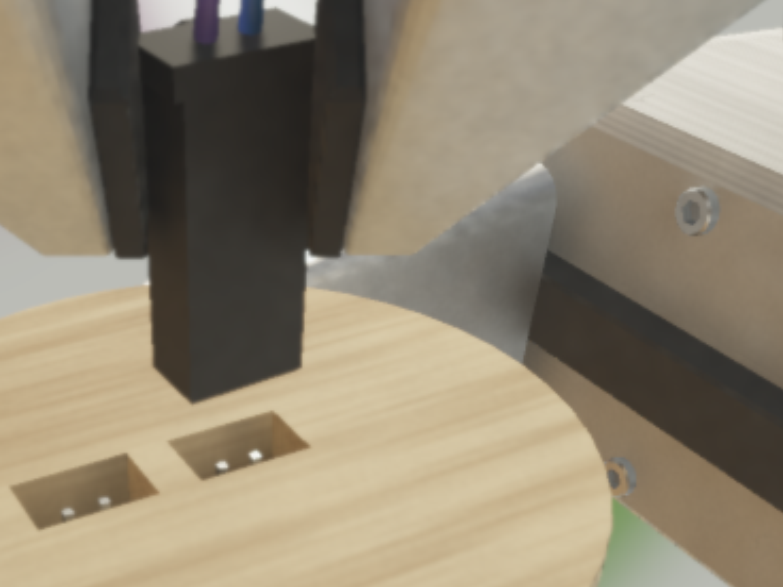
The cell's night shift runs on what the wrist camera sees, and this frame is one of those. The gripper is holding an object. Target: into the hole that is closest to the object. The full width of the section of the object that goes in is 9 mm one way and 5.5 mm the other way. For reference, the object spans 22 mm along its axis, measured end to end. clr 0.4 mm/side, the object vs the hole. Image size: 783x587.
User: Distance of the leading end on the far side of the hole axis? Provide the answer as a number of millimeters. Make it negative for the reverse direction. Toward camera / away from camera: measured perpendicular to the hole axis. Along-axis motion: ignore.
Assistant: -4
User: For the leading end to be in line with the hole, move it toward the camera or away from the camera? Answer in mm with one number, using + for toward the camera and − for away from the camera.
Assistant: -4
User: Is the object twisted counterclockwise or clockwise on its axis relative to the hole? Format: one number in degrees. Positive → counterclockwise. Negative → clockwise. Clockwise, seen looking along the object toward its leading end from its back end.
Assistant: +3
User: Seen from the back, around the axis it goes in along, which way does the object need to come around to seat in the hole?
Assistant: Clockwise
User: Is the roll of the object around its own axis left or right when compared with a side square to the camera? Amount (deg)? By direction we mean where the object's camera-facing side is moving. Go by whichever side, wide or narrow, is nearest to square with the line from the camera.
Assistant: Right, 31°
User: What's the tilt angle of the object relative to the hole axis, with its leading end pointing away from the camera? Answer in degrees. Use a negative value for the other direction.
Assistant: +2
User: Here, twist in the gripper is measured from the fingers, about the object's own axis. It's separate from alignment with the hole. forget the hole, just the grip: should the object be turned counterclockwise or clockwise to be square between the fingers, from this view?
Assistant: clockwise
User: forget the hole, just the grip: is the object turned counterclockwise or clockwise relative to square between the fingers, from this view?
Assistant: counterclockwise
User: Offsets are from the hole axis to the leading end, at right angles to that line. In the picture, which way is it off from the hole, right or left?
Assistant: left
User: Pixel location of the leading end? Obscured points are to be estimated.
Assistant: [227, 371]
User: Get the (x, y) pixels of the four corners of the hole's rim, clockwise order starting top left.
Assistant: [166, 441], [272, 410], [311, 447], [201, 481]
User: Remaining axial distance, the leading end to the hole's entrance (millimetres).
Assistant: 9 mm
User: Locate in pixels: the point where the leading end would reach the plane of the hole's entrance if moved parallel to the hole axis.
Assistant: [227, 477]
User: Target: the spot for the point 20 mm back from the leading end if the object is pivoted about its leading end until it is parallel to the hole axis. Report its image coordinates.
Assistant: [226, 74]
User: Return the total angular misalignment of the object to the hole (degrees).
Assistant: 2°
